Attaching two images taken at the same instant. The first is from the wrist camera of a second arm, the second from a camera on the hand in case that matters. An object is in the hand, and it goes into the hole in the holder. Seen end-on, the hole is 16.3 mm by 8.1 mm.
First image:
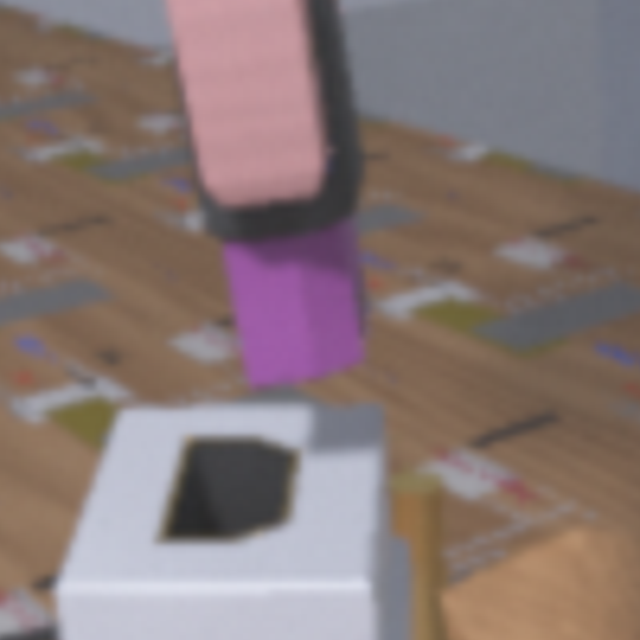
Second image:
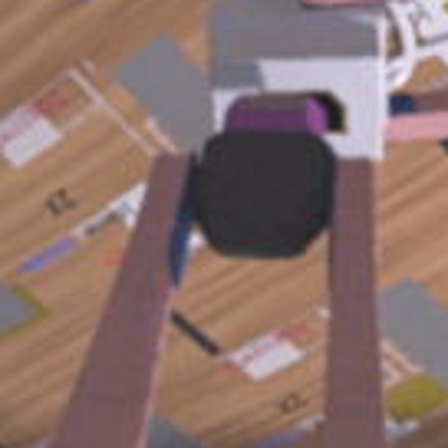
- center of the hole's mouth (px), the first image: (233, 487)
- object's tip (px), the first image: (314, 343)
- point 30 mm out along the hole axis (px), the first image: (203, 89)
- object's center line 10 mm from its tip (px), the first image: (290, 211)
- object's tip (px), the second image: (275, 112)
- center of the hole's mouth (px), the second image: (296, 113)
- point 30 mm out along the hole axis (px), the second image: (293, 217)
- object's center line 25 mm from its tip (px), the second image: (260, 219)
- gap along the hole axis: 10 mm
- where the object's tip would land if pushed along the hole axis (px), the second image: (277, 82)
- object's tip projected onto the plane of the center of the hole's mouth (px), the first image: (321, 467)
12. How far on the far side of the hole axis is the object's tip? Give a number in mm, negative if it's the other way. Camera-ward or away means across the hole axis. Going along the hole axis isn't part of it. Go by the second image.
-6
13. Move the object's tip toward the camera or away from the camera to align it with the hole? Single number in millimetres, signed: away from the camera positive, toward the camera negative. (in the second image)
6
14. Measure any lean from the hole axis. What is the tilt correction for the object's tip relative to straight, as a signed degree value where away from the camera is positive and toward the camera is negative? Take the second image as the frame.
+7°
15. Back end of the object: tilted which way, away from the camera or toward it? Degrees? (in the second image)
Away from the camera, 7°
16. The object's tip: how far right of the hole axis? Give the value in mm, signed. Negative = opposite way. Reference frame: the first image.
7
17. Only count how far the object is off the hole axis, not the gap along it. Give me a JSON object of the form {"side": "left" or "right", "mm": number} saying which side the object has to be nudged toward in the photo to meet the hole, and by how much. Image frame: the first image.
{"side": "left", "mm": 7}
